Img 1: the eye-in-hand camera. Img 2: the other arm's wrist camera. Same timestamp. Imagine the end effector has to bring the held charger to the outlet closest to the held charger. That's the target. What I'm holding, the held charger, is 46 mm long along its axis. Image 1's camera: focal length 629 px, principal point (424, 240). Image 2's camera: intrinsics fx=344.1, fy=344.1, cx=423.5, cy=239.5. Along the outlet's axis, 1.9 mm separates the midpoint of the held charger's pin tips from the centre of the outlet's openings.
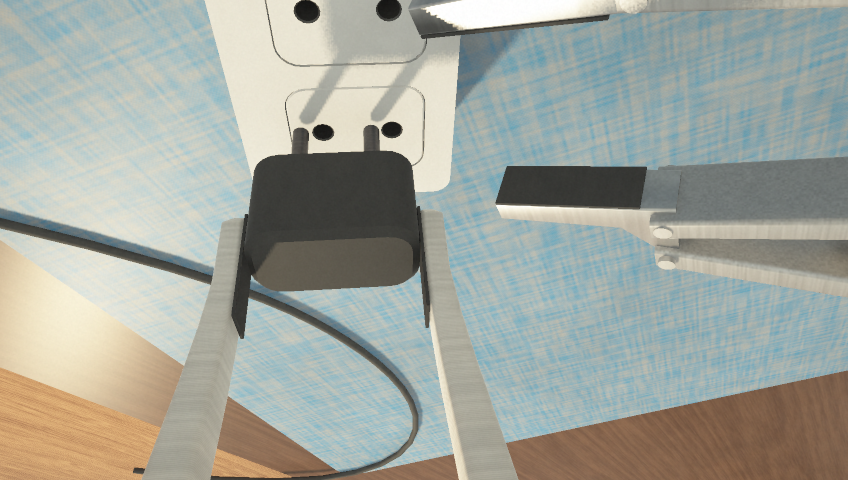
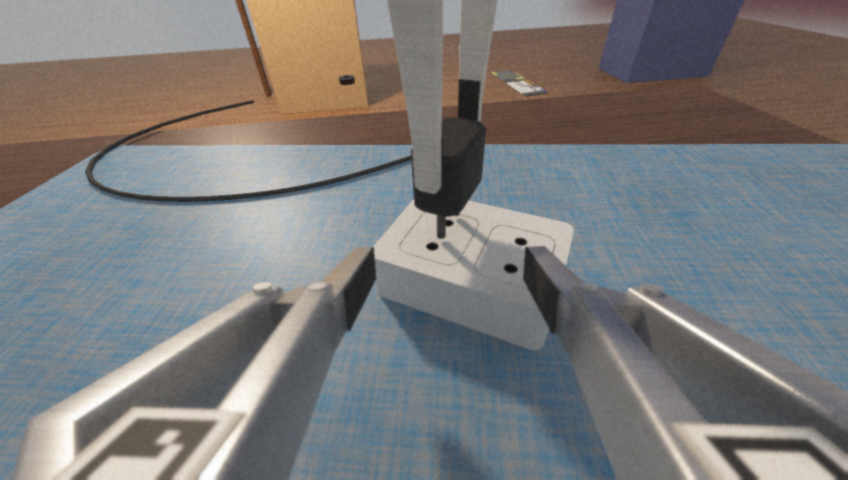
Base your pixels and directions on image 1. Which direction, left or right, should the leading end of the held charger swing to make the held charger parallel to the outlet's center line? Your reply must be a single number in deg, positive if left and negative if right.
0

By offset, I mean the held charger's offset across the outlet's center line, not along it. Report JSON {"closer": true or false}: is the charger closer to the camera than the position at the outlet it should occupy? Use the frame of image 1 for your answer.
{"closer": true}

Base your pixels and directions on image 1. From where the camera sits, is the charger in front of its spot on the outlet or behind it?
in front

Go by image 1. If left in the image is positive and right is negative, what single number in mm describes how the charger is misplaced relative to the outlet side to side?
+5.9 mm
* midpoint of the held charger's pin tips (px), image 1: (336, 131)
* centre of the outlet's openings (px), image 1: (357, 131)
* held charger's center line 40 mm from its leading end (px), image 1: (334, 244)
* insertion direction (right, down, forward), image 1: [-0.08, -0.77, 0.63]
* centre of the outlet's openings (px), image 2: (440, 234)
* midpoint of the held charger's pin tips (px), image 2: (448, 225)
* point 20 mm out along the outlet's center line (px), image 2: (440, 199)
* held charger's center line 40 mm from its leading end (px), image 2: (450, 148)
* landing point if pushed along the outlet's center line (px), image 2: (448, 228)
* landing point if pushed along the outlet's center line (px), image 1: (336, 126)
